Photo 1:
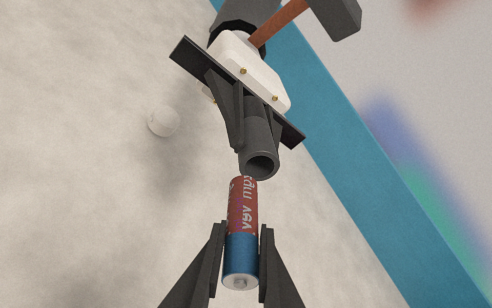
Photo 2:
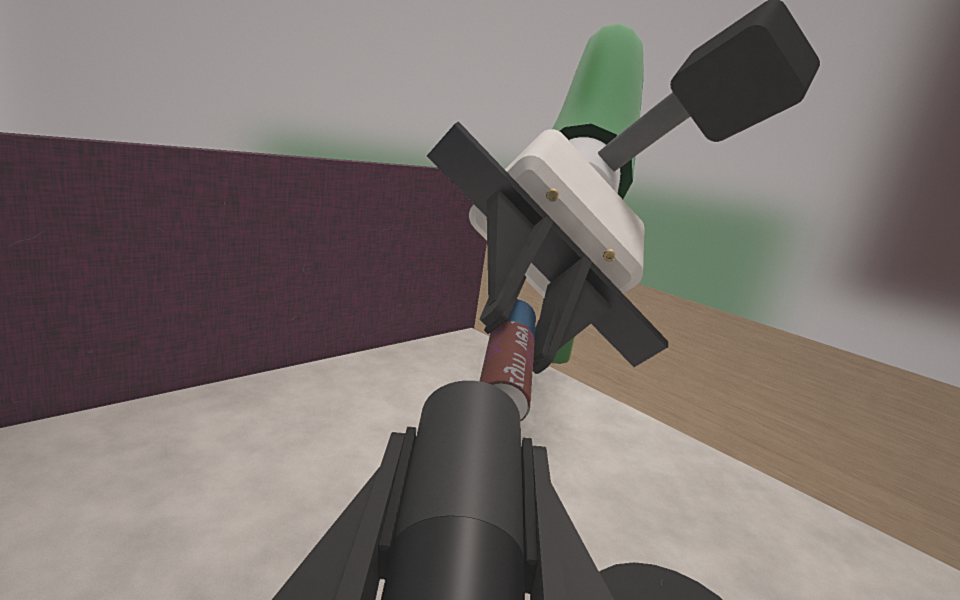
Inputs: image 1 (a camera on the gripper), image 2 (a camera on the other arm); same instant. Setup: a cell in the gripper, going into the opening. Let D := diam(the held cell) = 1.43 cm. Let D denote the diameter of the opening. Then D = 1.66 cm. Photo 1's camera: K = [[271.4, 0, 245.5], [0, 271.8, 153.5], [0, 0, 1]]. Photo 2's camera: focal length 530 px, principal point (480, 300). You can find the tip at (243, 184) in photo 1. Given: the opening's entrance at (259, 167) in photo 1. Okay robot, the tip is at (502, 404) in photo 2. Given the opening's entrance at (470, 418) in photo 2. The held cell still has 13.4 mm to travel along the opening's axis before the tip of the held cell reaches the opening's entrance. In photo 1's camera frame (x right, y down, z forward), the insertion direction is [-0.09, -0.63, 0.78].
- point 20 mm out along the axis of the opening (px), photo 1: (264, 194)
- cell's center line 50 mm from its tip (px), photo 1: (240, 282)
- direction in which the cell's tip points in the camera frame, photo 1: [0.02, -0.62, 0.78]
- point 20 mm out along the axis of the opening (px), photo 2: (475, 366)
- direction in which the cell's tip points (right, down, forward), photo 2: [-0.12, 0.42, -0.90]
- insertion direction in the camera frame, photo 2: [-0.05, 0.49, -0.87]
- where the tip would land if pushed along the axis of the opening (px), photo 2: (501, 442)
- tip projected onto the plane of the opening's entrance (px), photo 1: (241, 167)
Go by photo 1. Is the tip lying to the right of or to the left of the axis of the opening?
left
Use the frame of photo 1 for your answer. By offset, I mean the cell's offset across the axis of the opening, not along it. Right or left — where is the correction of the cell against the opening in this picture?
Right
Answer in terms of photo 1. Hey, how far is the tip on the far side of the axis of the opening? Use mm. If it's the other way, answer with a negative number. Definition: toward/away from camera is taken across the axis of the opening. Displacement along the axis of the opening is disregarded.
-1.9
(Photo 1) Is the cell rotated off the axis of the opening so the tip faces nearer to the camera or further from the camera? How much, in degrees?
further, 1°
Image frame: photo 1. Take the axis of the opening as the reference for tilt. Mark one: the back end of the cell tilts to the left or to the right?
left
